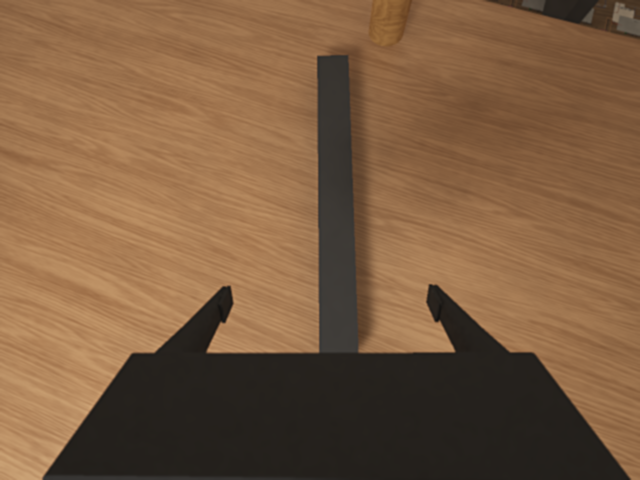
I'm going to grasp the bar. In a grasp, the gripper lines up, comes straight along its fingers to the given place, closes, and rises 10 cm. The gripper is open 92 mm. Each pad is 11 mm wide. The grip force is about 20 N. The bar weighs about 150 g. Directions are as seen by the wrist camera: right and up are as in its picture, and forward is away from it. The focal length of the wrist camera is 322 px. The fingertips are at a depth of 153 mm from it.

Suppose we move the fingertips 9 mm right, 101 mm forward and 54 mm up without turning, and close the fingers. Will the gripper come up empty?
Yes.

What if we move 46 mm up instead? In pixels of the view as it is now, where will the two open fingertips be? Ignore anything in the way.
(232, 198) and (427, 195)

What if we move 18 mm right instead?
(270, 294) and (465, 293)
